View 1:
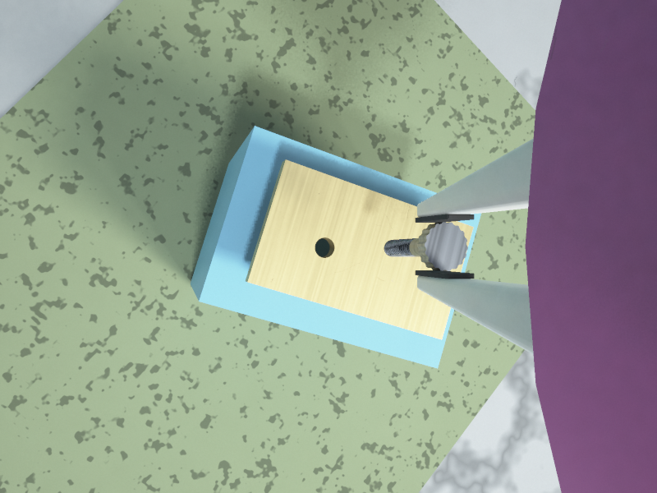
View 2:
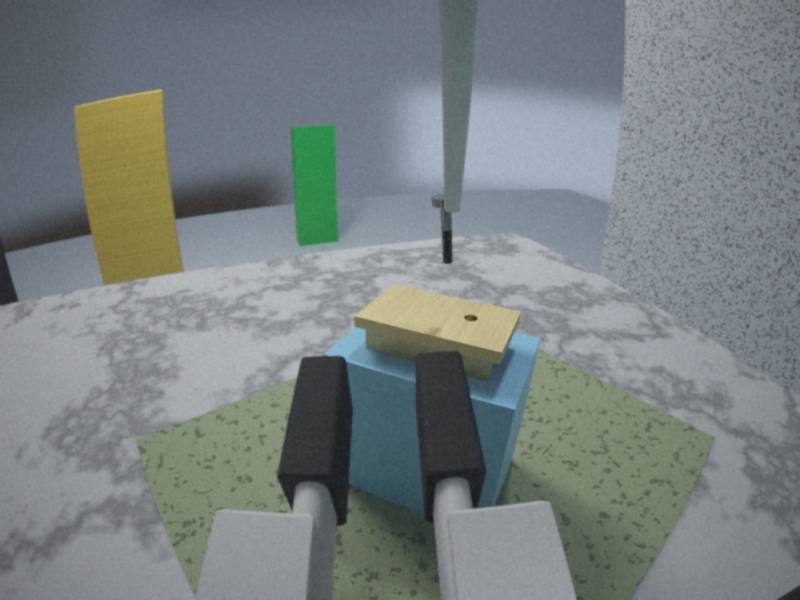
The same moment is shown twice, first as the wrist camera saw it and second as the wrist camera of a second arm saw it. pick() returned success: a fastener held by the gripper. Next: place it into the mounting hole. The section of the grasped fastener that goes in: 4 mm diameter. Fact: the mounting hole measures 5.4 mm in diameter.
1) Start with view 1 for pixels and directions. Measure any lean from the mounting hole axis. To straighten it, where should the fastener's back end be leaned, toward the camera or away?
It should be leaned toward the camera.
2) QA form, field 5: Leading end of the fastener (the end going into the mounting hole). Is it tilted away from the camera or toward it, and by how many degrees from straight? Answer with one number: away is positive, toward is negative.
-4°
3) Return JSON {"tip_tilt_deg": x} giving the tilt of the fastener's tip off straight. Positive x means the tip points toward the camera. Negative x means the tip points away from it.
{"tip_tilt_deg": 4}
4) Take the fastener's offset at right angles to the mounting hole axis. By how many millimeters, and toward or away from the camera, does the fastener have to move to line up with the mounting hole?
10.2 mm toward the camera.
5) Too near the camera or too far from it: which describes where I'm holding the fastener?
Too far from it.
